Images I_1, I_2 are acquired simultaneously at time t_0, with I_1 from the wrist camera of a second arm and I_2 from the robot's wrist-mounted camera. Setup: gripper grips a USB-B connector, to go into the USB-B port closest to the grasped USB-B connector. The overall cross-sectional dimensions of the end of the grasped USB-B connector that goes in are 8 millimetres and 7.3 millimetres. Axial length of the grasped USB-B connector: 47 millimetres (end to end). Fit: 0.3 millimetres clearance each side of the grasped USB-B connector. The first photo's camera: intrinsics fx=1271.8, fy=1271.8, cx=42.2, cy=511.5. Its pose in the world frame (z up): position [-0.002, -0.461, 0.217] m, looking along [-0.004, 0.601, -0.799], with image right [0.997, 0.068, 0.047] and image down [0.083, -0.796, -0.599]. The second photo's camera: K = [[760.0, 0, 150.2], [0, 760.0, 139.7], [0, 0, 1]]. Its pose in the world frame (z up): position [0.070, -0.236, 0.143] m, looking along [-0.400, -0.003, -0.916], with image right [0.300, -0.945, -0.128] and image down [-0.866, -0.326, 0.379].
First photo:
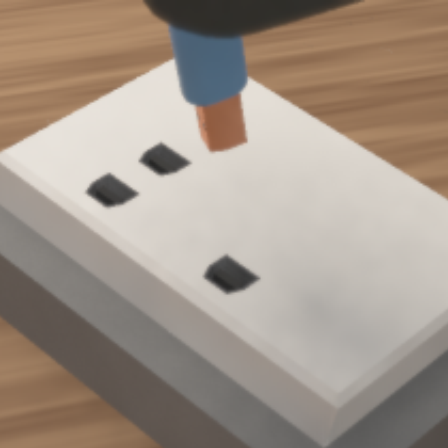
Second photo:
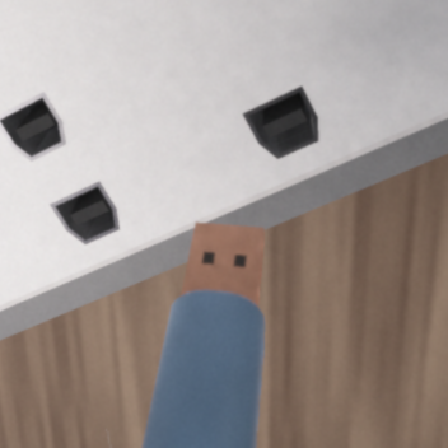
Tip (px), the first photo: [222, 138]
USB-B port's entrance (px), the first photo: [229, 275]
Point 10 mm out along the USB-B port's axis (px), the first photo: [237, 239]
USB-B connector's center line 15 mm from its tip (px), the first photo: [212, 74]
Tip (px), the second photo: [230, 245]
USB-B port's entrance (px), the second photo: [285, 125]
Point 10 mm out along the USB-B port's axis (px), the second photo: [287, 150]
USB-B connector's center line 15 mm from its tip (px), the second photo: [214, 349]
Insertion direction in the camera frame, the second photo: [0.13, -0.38, 0.92]
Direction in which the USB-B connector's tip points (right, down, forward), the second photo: [0.19, -0.62, 0.76]
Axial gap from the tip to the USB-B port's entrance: 30 mm
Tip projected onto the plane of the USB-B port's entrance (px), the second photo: [236, 147]
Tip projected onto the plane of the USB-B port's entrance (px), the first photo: [200, 255]
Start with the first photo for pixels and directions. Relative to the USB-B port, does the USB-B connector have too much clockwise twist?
Yes.
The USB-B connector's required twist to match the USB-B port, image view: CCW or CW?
CCW
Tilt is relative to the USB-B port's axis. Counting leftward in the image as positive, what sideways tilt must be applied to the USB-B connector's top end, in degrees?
-16.3°
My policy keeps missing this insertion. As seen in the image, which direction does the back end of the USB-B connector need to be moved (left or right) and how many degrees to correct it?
Right, 16.3 degrees
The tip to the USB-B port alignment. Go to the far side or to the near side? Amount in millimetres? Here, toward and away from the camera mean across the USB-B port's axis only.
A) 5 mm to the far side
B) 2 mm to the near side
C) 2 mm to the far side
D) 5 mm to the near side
D
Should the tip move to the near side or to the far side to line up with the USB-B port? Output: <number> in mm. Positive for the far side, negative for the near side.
-5
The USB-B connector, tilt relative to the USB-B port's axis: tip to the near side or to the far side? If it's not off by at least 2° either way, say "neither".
Far side
